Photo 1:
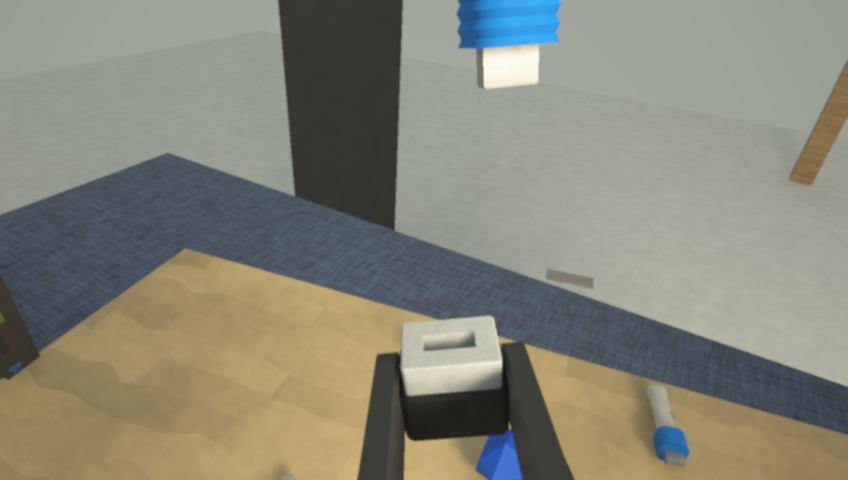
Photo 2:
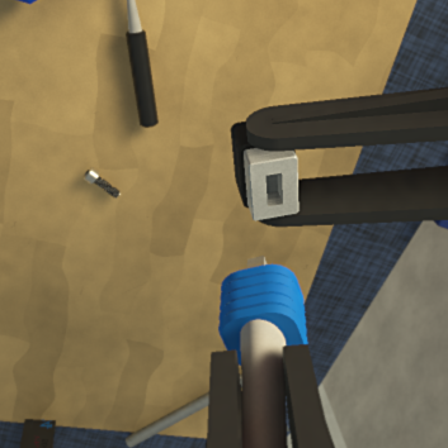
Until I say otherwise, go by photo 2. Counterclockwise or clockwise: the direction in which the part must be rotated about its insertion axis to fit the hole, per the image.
clockwise
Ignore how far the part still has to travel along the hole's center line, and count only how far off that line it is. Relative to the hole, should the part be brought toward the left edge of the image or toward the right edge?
It should be brought toward the right edge.
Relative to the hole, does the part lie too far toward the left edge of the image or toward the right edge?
It lies too far toward the left edge.
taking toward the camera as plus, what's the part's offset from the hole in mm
+18.7 mm
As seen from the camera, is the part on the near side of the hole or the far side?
near
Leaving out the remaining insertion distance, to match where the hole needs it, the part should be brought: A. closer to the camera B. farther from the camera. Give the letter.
B
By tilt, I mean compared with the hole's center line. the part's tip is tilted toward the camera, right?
no
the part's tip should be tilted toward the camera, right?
yes
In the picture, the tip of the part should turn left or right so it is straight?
left
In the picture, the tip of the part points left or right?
right
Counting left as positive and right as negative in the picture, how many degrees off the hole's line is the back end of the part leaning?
11°
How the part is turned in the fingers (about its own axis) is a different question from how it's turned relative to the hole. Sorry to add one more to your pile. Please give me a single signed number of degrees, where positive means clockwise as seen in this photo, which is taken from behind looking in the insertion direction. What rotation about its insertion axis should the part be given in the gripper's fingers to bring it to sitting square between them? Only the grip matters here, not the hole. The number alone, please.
13
